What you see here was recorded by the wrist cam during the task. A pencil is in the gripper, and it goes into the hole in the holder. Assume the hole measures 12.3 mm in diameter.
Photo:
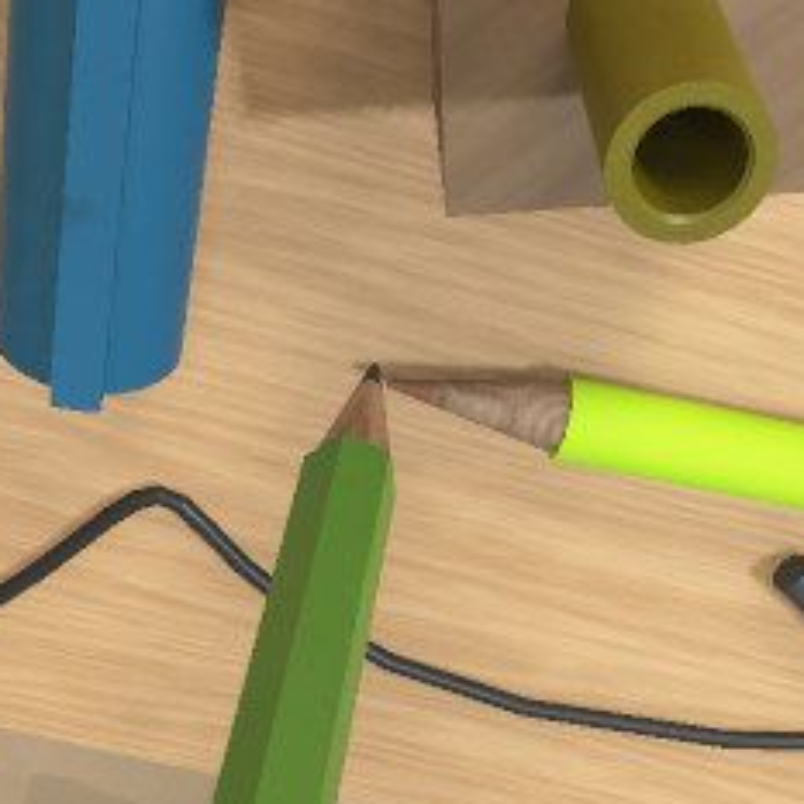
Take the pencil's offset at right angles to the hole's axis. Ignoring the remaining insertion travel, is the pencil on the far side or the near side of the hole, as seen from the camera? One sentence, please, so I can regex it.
It is on the far side.
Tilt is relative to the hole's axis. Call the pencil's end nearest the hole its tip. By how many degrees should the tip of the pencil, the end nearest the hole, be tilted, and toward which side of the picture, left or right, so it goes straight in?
7.6° to the left
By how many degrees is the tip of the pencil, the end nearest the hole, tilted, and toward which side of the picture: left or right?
7.6° to the right
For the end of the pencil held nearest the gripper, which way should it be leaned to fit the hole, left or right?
right
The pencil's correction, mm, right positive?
37.5 mm
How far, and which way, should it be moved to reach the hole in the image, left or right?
37.5 mm right
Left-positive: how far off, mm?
37.5 mm
